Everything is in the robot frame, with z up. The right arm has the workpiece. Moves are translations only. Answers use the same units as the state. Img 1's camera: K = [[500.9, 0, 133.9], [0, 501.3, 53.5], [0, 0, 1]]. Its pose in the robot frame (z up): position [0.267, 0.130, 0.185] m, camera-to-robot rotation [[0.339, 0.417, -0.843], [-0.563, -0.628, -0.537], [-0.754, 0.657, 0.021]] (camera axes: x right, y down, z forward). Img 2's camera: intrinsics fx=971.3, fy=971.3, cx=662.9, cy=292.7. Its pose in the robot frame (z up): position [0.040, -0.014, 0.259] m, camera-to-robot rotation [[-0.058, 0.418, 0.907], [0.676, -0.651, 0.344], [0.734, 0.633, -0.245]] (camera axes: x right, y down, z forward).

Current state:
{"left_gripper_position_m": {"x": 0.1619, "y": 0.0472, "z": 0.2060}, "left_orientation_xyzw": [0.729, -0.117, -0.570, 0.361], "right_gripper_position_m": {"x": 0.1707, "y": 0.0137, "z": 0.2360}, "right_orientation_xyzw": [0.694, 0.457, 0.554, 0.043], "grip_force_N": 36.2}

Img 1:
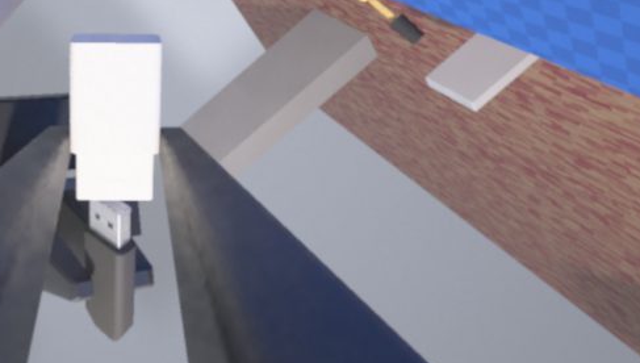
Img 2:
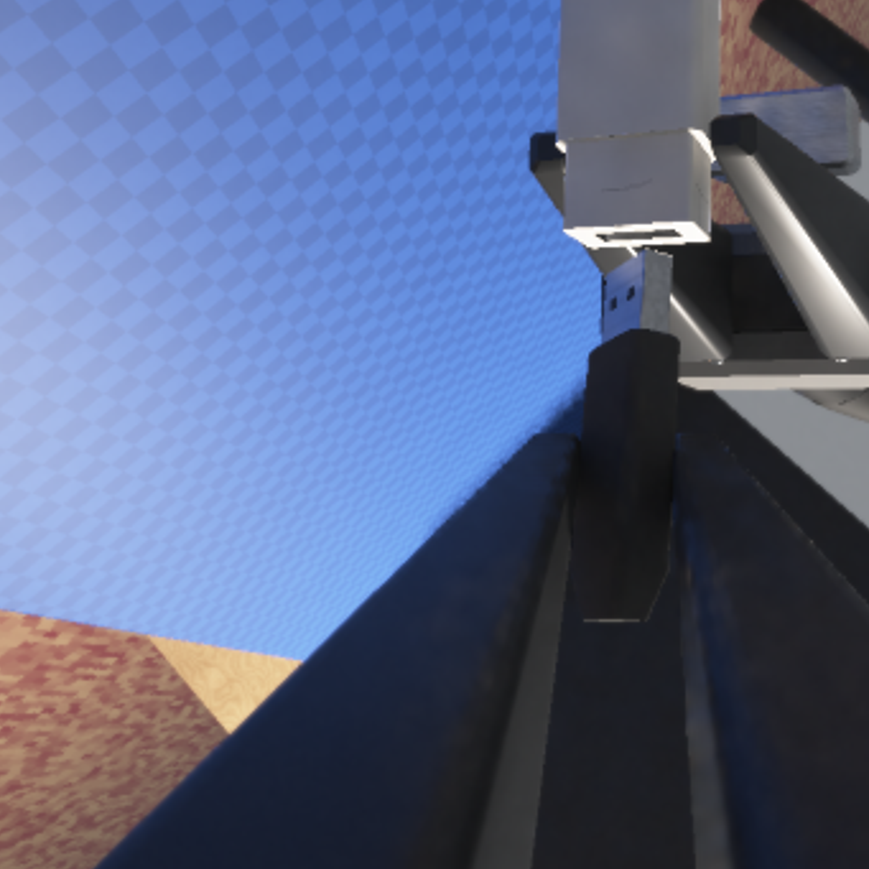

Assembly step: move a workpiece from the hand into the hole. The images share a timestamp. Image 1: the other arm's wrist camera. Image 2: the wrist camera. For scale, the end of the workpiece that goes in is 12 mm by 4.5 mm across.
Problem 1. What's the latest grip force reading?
36.2 N
